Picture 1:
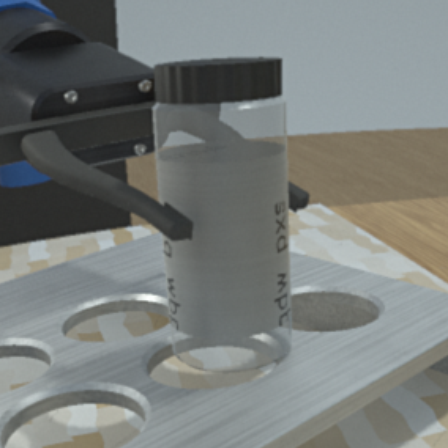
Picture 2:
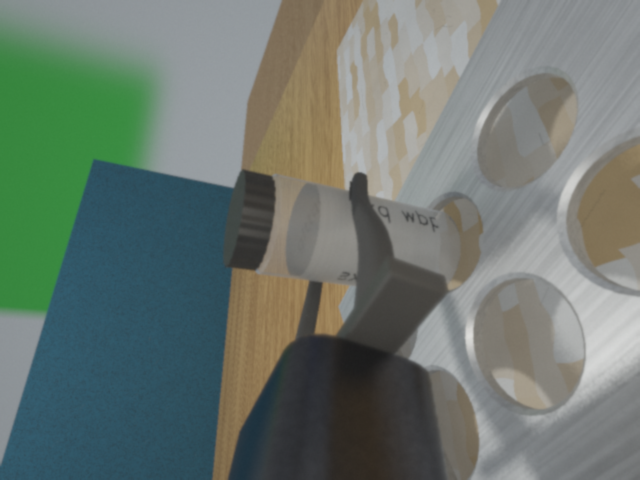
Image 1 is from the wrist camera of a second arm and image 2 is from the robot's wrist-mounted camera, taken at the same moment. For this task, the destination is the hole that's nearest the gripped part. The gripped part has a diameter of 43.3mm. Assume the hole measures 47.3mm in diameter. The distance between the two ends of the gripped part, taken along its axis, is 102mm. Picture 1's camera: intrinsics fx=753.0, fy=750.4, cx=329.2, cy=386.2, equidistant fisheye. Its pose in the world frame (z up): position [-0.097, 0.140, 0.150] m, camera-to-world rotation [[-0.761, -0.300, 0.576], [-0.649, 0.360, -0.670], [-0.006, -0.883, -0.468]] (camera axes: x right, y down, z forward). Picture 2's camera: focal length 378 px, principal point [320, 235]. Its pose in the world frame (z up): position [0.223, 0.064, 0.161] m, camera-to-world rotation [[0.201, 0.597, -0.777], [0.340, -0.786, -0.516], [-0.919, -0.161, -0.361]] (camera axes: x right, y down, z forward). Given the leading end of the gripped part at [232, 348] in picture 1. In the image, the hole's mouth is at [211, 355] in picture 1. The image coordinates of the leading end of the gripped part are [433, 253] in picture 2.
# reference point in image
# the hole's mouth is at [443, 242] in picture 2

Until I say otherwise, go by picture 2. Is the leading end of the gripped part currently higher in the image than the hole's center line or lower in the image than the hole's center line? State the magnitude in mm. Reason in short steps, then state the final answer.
Leading end at [433, 253], hole at [443, 242]
Gap along the axis ≈ 0.2 mm
Pushed straight in, it lands at [433, 253]
Its miss has a component of 12.5 px down in the image
Scale that way ≈ 1.98 px/mm
Offset = 12.5 / 1.98 = 6.3 mm
Final answer: Lower, 6.3 mm
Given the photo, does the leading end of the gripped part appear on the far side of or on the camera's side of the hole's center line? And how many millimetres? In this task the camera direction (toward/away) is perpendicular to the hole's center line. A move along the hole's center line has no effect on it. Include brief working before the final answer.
Picture 2: leading end at [433, 253], hole at [443, 242]
Picture 1: leading end at [232, 348], hole at [211, 355]
Let g be the gap along the axis, d the offset away from picture 2's camera, and s the offset downward in picture 2
s ≈ 6.3 mm
In picture 2 it looks 3.9 mm out along the axis: 0.78 g + 0.63 d - 0.01 s = 3.9
In picture 1 it looks 7.8 mm across the axis (right is positive): 0.95 d + 0.32 s = 7.8
Solving: g = 0.2 mm, d = 6.1 mm
Final answer: Far side, 6.1 mm
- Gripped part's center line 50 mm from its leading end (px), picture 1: [224, 214]
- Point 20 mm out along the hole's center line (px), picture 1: [207, 303]
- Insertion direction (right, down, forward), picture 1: [0.01, 0.88, 0.47]
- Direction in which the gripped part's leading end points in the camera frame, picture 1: [0.01, 0.88, 0.47]
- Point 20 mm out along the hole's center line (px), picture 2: [409, 235]
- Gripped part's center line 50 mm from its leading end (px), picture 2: [345, 237]
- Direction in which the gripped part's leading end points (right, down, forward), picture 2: [0.92, 0.16, 0.36]
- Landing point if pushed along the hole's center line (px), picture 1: [232, 348]
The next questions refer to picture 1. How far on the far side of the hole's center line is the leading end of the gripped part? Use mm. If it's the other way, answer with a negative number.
4.2
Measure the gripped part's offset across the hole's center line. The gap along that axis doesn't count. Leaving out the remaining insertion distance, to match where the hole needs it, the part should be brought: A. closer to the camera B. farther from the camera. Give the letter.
A
